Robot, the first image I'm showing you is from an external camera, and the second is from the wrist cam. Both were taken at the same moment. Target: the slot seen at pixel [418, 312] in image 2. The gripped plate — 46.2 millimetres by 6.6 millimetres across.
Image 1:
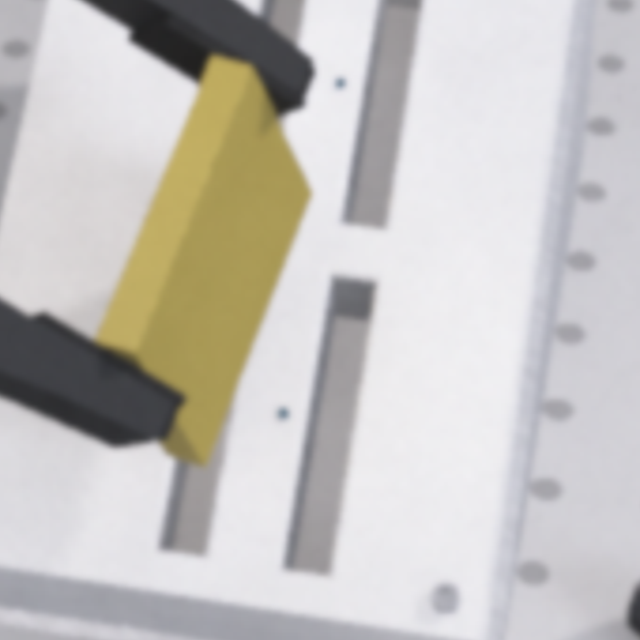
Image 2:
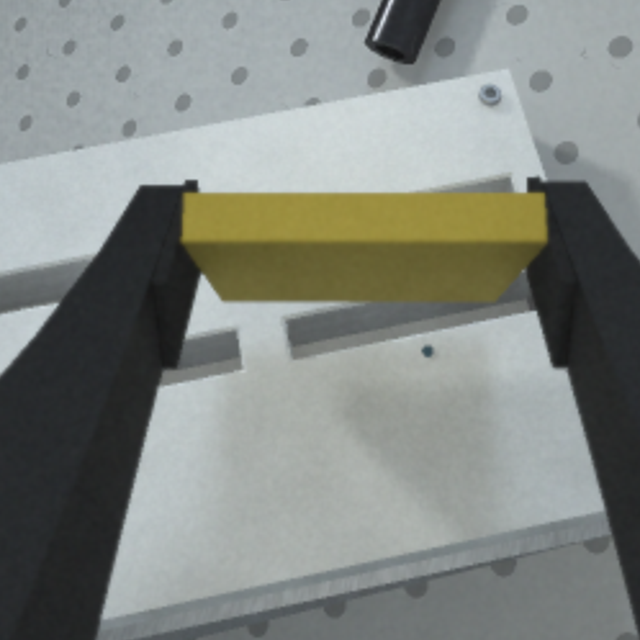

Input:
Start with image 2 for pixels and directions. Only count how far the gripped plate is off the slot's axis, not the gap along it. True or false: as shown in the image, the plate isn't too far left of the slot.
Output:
False
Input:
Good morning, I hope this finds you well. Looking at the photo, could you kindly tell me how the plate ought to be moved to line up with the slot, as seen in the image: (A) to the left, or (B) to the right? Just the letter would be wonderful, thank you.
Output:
B
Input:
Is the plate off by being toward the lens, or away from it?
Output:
Away from the lens, 1.6 mm.
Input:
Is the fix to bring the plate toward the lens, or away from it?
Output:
Toward the lens, 1.6 mm.
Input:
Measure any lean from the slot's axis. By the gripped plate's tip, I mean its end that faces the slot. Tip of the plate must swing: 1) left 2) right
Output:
2
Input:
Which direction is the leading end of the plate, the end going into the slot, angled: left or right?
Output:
left
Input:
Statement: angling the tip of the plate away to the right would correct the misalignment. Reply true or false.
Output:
true
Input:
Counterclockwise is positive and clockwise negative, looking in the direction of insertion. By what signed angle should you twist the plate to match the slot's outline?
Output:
+11°
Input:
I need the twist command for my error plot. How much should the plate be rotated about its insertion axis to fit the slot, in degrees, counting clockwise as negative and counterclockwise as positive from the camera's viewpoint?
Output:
11°
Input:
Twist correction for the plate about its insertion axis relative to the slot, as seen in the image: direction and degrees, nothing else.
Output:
counterclockwise 11°
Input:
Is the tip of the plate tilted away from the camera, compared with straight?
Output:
Yes
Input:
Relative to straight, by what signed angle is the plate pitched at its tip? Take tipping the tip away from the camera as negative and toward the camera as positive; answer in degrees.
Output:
-9°
